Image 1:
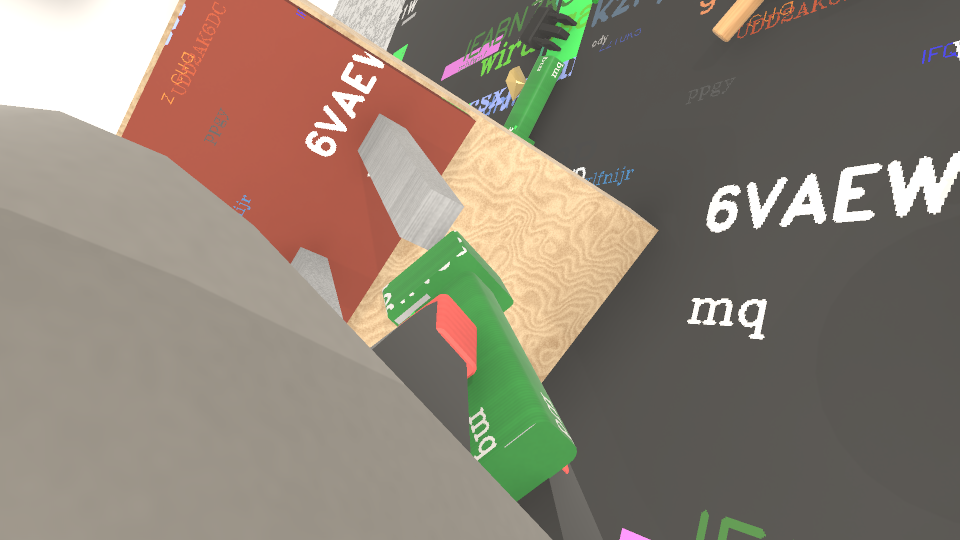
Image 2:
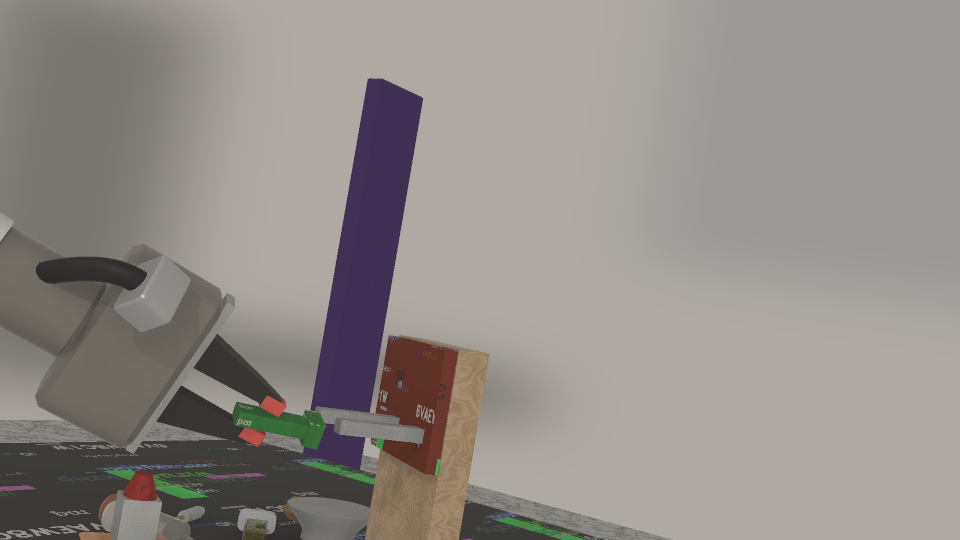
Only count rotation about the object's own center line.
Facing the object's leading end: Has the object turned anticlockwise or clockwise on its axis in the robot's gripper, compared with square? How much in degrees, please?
clockwise, 1°
